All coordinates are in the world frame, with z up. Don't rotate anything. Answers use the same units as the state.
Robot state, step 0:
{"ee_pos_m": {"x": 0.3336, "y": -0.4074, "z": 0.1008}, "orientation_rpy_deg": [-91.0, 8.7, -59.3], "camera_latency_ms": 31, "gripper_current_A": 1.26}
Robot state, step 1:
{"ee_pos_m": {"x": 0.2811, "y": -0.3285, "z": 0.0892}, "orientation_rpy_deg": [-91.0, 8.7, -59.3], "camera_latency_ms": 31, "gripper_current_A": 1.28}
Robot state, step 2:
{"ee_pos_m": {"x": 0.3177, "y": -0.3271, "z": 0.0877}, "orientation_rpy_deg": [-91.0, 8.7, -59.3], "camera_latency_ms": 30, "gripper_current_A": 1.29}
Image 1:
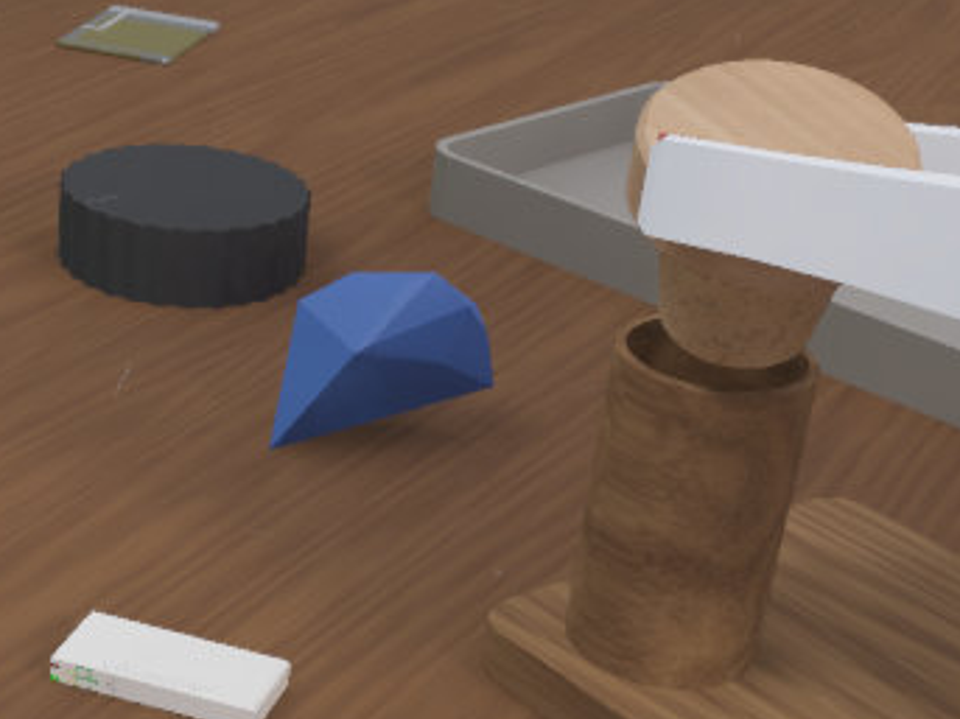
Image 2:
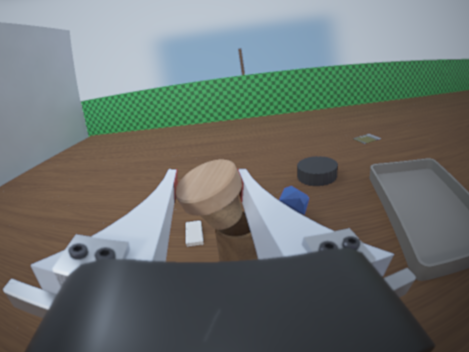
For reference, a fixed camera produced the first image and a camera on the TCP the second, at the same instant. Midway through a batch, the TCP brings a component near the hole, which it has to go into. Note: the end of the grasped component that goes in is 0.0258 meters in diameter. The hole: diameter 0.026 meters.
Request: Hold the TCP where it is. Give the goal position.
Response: {"x": 0.3177, "y": -0.3271, "z": 0.0877}
